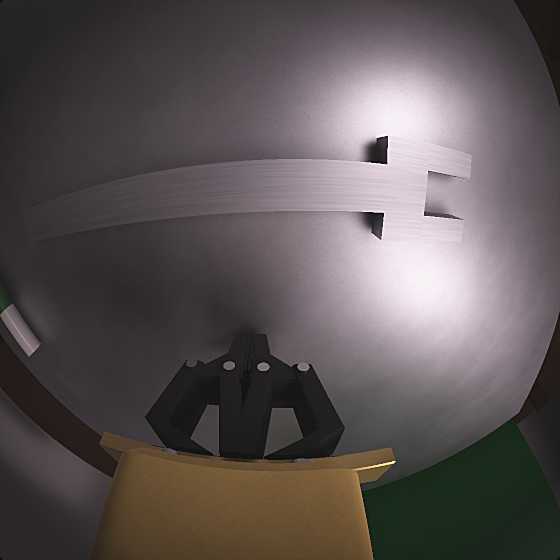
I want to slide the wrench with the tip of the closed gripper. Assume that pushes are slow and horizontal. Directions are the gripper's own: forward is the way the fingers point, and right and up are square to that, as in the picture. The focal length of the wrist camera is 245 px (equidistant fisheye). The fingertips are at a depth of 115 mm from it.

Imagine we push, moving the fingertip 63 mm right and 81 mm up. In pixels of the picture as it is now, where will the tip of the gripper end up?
[413, 183]

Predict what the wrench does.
It slides, and turns counterclockwise by about 15° (seen from above).

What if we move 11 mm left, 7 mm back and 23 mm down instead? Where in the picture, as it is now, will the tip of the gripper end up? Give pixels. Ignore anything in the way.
[233, 388]

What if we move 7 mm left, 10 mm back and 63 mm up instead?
[222, 224]

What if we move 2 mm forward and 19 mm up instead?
[250, 316]
